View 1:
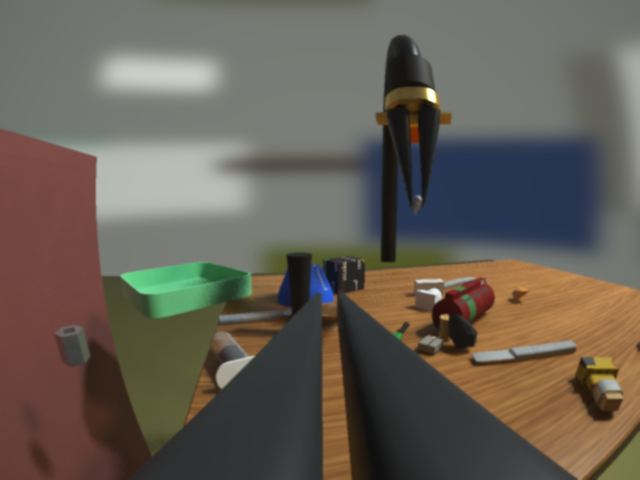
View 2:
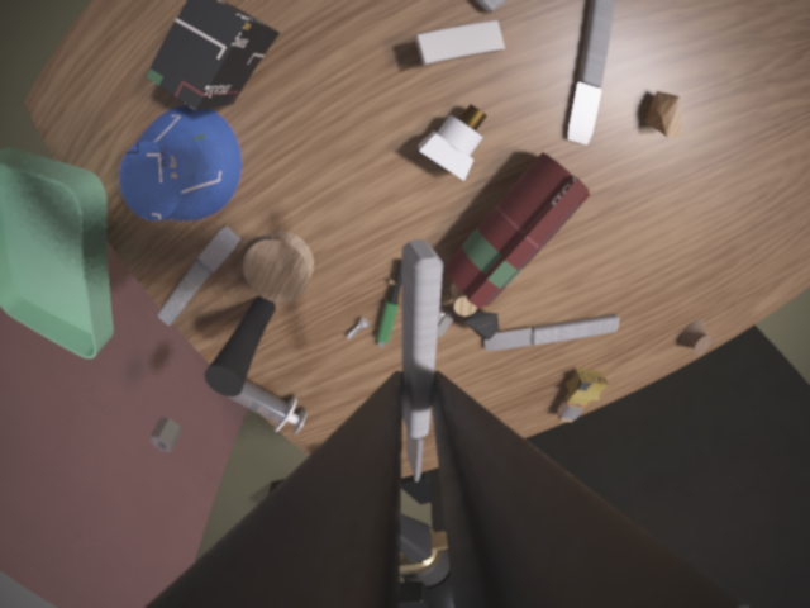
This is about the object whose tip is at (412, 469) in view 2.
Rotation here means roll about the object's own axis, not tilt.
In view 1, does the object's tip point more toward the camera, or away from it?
toward
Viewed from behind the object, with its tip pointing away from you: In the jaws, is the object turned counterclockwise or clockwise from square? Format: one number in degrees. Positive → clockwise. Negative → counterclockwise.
-16
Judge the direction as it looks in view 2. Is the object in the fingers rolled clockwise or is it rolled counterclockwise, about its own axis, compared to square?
counterclockwise
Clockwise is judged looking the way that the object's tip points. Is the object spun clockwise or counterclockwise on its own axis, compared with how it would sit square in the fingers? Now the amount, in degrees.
16° counterclockwise
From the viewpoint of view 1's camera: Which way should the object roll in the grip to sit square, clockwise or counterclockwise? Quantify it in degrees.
16° counterclockwise
